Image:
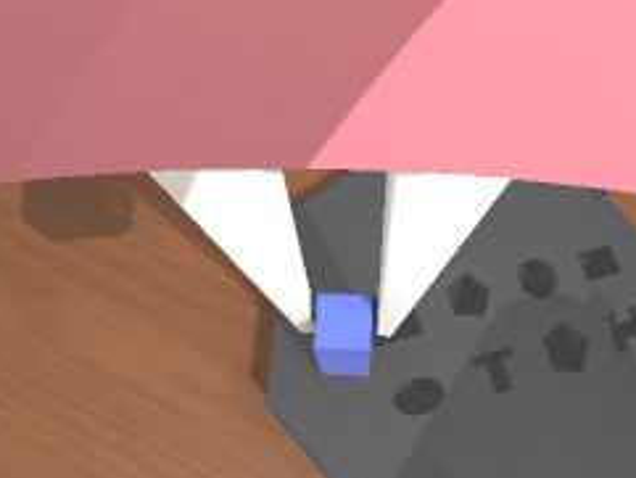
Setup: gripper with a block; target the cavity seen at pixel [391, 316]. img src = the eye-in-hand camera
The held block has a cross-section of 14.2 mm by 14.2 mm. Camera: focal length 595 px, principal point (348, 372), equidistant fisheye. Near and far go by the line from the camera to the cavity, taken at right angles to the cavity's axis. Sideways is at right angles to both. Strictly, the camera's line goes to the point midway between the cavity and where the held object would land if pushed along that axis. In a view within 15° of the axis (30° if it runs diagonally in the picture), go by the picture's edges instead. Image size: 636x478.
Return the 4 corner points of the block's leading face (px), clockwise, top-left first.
(324, 328), (371, 330), (369, 376), (322, 374)

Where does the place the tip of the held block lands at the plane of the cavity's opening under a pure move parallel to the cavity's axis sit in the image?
(345, 354)

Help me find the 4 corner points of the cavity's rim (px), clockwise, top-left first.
(357, 298), (406, 286), (424, 333), (374, 347)

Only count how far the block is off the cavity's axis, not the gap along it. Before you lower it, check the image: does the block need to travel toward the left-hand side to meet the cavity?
No

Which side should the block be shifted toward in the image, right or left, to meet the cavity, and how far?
Right, 8 mm

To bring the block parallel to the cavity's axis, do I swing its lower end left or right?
left

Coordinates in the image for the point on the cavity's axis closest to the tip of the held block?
(392, 313)

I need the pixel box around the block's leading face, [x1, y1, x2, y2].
[322, 328, 371, 376]

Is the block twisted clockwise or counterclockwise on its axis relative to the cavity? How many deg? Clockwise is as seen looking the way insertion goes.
clockwise, 20.7°

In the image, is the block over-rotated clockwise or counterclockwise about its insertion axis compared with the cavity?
clockwise

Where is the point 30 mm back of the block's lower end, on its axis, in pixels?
(343, 324)

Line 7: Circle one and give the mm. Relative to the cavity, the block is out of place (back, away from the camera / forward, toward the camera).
Forward, toward the camera, 18 mm

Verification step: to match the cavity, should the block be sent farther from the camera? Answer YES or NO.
YES

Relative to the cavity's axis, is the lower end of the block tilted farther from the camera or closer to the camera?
farther

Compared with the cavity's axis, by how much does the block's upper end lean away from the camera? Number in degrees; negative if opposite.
-6.1

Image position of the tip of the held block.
(346, 352)

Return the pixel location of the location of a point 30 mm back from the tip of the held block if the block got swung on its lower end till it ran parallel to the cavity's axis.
(360, 318)

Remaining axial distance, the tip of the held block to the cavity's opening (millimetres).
3 mm
